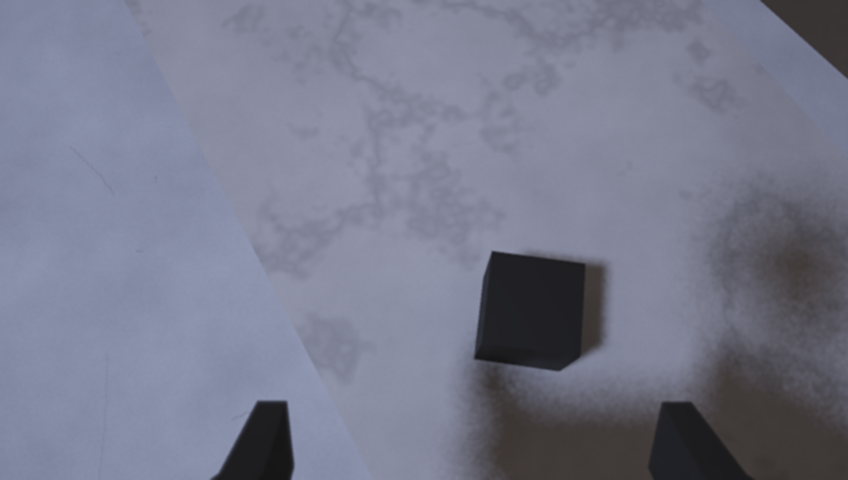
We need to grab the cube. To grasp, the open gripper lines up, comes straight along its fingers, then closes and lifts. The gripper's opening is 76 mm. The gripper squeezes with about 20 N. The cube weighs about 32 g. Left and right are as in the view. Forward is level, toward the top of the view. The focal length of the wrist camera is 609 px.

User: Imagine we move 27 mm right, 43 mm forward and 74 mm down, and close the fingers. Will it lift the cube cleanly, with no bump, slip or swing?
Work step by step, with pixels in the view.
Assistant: Open fingertips: [421, 316] and [640, 317]
Their height above the table: 28 mm
Way in: clear.
The fingers overlap it by 14 mm from their tips.
Width at the pads: 34 mm
Once gripped, the pads press on it about 5° from head-on.
Weight: about 32 g
Center of mass: [527, 313]
The pads can hold that.
Answer: Yes

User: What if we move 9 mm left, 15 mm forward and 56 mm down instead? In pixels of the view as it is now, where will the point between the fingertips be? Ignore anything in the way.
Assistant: [427, 393]

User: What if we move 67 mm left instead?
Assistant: [153, 435]

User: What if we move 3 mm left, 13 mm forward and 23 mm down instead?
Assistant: [452, 387]
